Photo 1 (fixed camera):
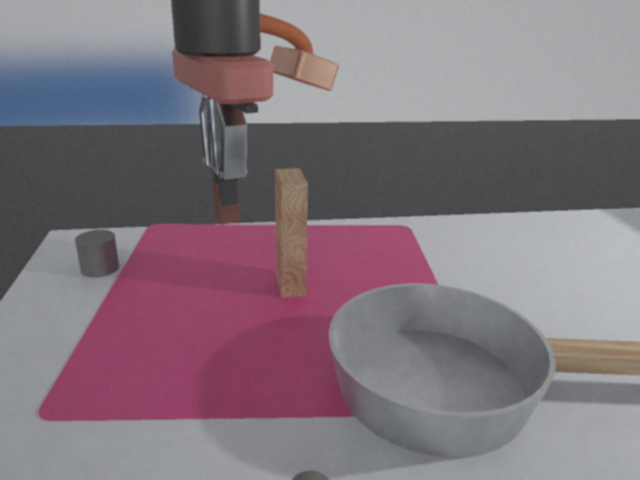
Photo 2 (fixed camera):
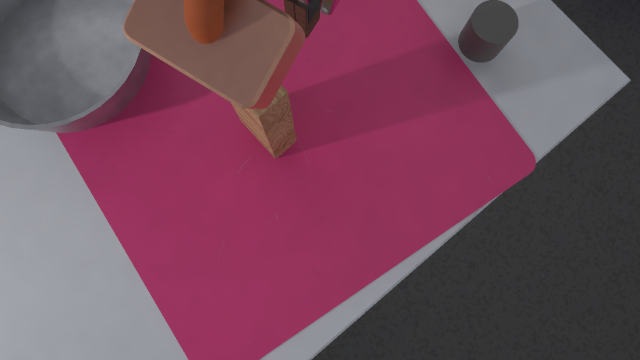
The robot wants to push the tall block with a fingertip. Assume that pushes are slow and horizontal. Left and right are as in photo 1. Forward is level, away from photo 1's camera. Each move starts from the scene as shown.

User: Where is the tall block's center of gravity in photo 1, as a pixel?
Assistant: [290, 233]

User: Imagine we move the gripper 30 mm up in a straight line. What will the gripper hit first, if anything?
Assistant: Nothing

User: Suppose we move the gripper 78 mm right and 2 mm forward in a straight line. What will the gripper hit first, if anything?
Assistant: The tall block

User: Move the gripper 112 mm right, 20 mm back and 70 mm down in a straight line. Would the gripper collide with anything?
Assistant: Yes

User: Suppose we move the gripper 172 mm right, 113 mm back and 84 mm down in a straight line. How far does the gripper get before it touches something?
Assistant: About 125 mm
